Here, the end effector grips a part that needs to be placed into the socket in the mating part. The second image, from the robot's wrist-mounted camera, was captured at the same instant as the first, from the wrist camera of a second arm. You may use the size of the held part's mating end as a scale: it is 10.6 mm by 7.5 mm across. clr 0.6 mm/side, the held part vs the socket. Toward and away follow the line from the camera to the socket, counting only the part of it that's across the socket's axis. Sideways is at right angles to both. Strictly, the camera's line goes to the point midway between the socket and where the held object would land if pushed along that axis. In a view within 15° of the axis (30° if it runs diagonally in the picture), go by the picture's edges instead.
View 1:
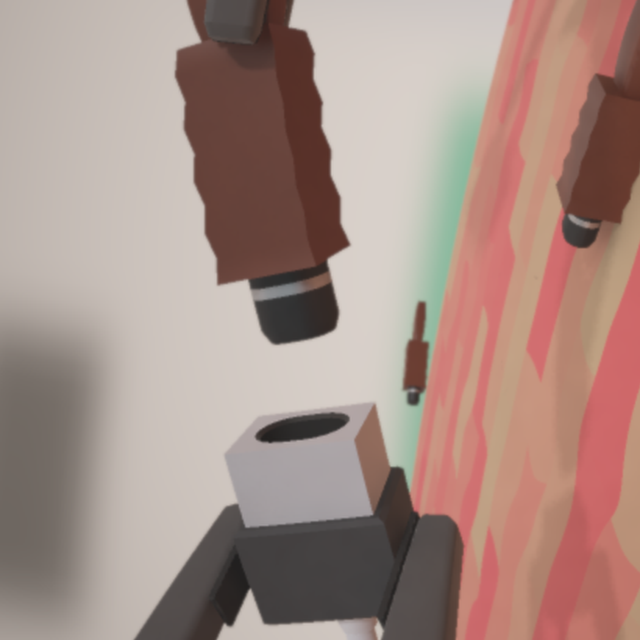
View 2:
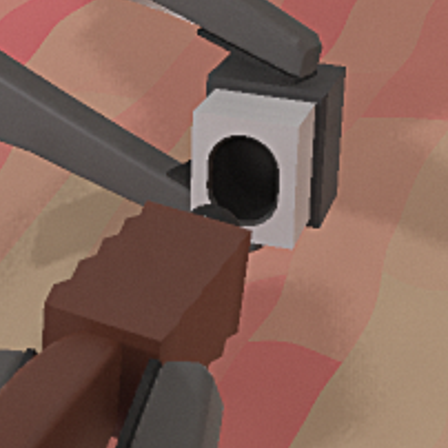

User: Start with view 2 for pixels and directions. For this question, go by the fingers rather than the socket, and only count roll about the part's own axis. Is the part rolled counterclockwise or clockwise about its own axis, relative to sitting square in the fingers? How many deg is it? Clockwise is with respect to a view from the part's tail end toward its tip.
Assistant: clockwise, 15°
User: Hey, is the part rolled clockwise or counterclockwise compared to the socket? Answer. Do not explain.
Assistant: clockwise
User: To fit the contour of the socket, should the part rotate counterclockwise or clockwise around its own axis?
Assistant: counterclockwise
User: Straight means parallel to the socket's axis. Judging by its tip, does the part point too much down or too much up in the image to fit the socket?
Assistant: down
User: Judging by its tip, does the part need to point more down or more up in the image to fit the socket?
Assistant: up
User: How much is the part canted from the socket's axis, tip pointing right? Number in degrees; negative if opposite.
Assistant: +1
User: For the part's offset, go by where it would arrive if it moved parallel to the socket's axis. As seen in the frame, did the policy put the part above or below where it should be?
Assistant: Below
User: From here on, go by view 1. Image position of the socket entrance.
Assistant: x=302, y=427
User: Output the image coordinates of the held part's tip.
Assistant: x=303, y=334
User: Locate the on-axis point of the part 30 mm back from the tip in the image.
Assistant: x=251, y=92
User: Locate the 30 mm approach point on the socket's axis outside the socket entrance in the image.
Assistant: x=255, y=191
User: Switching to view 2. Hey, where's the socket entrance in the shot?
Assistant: x=242, y=181
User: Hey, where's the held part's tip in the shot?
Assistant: x=216, y=239
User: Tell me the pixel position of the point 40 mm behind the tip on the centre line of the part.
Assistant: x=83, y=395
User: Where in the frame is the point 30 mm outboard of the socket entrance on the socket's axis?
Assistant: x=168, y=284
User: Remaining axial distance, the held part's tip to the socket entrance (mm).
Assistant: 11.8 mm
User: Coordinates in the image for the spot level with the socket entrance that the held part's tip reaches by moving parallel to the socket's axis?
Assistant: x=241, y=202
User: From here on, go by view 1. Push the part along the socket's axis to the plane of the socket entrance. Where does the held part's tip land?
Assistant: x=323, y=424
